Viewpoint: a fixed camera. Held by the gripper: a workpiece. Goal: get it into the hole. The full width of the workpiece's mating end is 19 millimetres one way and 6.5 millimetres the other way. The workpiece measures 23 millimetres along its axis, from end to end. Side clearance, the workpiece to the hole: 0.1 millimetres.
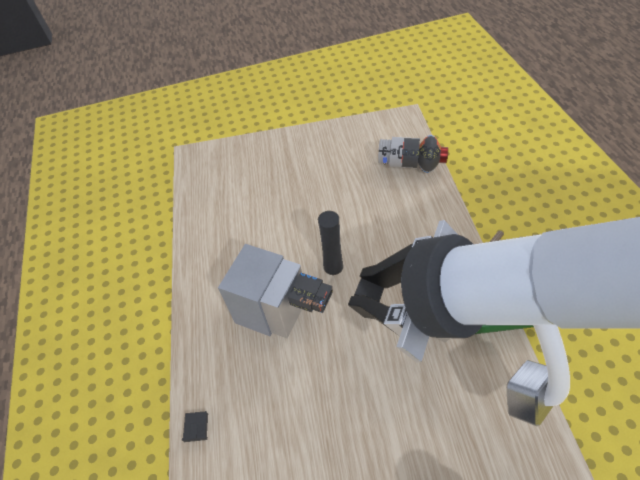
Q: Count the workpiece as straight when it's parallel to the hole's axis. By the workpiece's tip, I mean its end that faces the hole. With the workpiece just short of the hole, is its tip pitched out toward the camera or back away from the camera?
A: Out toward the camera

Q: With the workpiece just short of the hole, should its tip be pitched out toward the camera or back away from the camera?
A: Back away from the camera

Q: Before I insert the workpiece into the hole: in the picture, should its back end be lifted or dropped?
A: Lifted

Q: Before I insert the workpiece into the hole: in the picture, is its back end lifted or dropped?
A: Dropped

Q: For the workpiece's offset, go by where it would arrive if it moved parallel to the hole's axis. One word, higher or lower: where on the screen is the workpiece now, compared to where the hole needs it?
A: higher
